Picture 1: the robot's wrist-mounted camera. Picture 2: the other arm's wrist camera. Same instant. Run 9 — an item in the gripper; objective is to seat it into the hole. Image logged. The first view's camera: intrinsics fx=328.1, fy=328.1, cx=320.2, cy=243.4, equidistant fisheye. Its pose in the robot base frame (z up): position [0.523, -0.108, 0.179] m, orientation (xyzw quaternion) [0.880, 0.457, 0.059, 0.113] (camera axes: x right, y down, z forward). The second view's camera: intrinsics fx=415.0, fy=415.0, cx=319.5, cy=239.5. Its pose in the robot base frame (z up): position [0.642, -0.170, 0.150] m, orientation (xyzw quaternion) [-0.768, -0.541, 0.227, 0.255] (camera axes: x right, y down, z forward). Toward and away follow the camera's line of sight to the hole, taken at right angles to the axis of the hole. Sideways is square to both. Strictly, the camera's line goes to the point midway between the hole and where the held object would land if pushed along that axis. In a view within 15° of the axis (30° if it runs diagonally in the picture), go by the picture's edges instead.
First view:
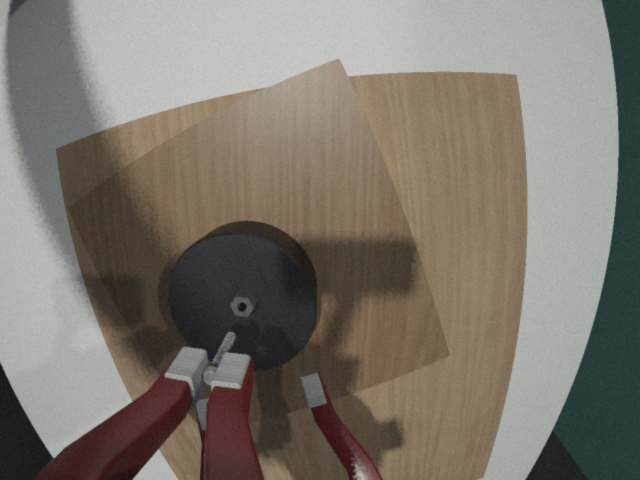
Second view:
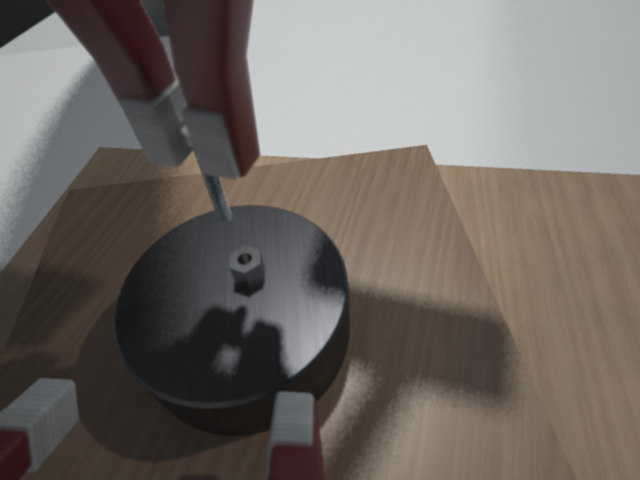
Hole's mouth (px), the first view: [241, 307]
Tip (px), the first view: [231, 335]
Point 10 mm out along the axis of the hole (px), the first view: [236, 316]
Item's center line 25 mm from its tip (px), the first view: [214, 370]
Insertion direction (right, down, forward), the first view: [0.00, -0.25, 0.97]
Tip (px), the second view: [225, 218]
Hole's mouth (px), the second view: [244, 258]
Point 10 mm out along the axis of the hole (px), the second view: [237, 239]
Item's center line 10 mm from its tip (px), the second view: [216, 192]
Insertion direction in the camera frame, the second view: [0.07, 0.64, 0.77]
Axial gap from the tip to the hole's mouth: 22.1 mm
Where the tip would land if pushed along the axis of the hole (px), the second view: [242, 265]
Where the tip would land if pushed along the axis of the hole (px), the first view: [242, 311]
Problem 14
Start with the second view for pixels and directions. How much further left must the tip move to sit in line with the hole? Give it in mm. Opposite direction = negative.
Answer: -1.4
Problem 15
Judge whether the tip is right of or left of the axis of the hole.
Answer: Left
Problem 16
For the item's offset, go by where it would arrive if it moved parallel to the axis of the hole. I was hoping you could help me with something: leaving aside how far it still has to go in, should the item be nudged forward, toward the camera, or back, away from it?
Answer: back
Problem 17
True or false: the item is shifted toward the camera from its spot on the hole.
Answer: True
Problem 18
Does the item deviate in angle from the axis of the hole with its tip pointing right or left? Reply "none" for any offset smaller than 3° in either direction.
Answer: none
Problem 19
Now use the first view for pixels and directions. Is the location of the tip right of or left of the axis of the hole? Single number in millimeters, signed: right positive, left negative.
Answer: +1.4
